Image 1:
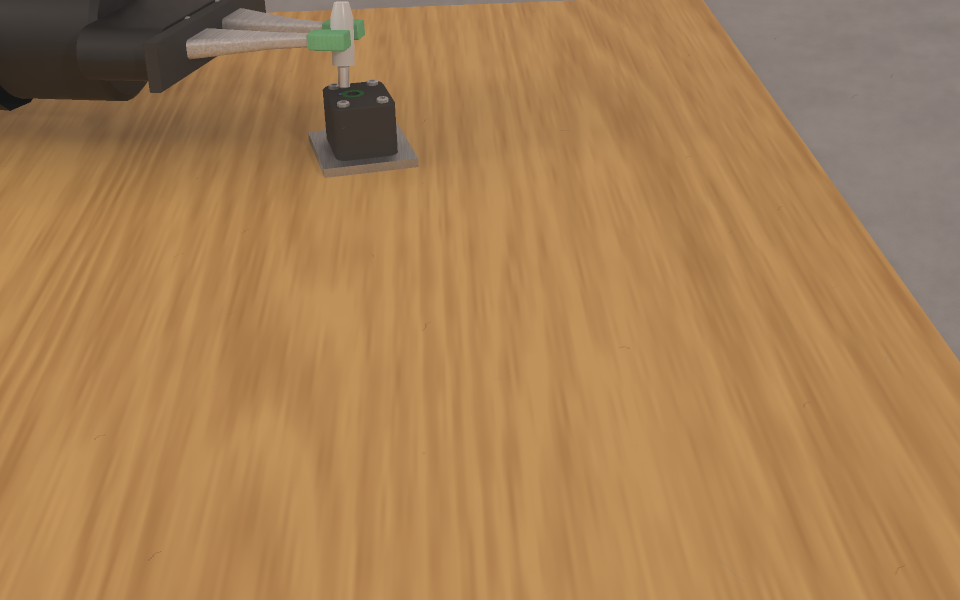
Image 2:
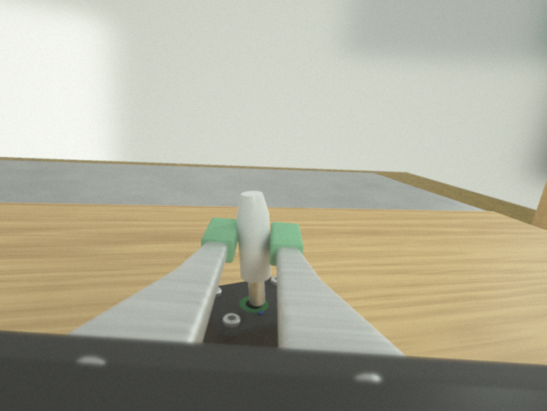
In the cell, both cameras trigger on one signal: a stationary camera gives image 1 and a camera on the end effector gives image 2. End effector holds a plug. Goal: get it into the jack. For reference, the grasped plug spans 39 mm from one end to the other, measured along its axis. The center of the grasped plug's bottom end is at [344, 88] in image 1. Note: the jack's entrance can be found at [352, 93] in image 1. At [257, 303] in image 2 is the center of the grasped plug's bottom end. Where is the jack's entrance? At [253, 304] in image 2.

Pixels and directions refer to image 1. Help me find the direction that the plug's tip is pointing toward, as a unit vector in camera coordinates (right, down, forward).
[0.00, 0.95, 0.32]
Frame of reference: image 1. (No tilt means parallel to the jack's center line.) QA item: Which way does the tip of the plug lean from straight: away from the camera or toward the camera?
The tip leans 8° toward the camera.
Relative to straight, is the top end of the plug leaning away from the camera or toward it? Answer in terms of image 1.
It leans 8 degrees away from the camera.
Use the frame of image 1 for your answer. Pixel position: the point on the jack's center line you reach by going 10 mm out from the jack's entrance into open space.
[351, 72]
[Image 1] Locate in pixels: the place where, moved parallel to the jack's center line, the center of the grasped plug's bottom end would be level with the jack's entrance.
[344, 94]
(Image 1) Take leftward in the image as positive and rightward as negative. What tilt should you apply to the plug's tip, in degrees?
-2°
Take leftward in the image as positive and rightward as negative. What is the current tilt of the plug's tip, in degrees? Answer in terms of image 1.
2°
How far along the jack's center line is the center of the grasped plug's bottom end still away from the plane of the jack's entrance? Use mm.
3 mm
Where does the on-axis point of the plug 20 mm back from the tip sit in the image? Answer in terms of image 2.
[254, 250]
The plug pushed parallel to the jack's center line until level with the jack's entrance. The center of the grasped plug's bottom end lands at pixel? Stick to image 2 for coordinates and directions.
[256, 310]
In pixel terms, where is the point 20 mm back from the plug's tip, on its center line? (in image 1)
[342, 45]
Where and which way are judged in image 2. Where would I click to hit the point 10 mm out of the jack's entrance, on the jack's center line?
[256, 279]
